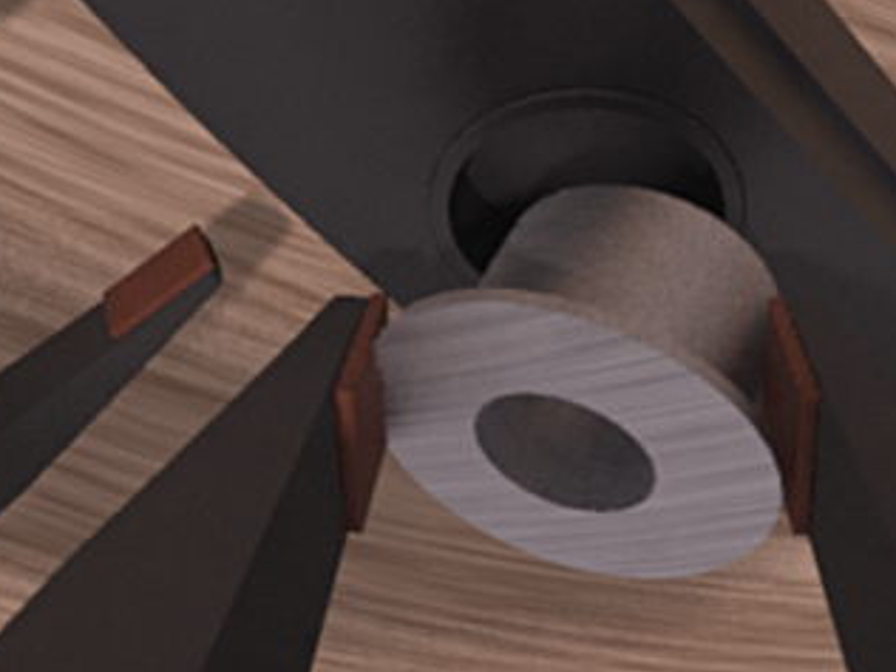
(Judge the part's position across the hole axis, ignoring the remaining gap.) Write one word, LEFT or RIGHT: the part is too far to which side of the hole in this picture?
RIGHT
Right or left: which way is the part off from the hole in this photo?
It's off to the right.
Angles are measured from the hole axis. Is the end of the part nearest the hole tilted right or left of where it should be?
right
